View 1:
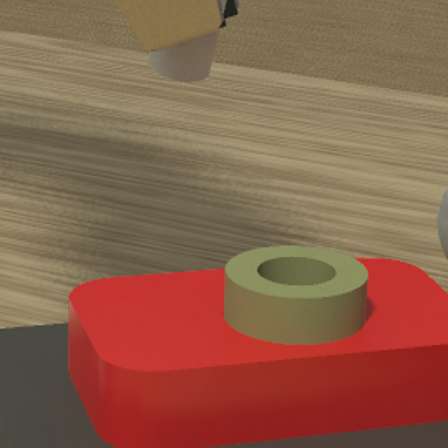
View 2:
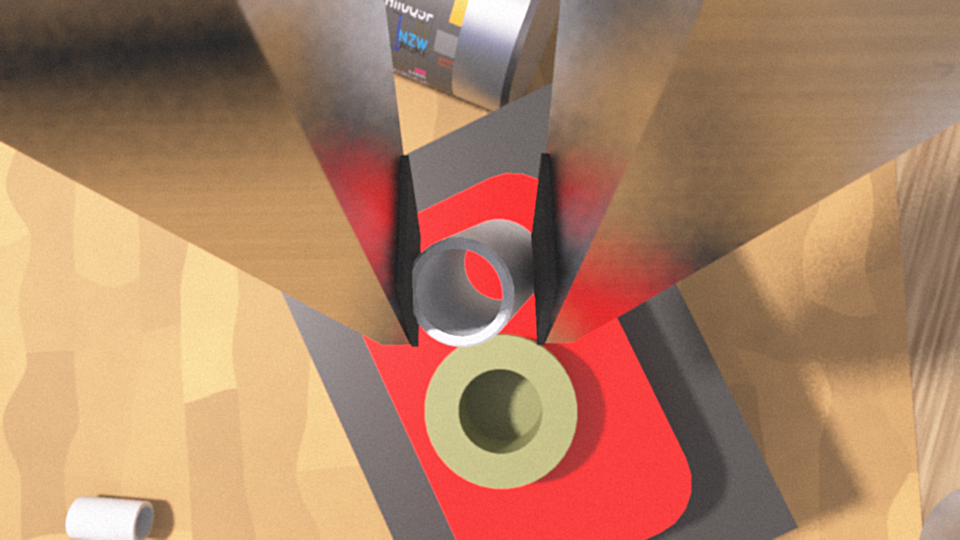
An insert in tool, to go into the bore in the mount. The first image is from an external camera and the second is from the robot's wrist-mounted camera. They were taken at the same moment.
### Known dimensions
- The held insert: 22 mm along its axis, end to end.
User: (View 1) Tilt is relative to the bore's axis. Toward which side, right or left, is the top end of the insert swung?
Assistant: right
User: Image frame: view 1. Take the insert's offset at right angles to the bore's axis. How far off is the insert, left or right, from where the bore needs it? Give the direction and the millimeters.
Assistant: 26 mm left
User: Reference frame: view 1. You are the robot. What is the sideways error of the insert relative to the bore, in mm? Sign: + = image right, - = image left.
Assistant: -26 mm
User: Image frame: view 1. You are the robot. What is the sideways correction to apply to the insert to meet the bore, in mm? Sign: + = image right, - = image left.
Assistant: +26 mm
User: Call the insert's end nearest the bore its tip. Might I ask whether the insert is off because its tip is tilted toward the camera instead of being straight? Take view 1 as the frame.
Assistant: No
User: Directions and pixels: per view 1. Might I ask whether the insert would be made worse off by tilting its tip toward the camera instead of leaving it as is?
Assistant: No
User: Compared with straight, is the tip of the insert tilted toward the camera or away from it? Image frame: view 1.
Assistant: The tip is tilted 12° away from the camera.
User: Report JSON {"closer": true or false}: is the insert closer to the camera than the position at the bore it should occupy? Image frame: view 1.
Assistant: {"closer": false}
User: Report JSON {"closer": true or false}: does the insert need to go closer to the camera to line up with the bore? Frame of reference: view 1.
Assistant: {"closer": true}
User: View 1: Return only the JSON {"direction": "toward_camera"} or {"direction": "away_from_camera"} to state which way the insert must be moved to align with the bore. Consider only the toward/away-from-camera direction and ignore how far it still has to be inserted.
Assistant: {"direction": "toward_camera"}
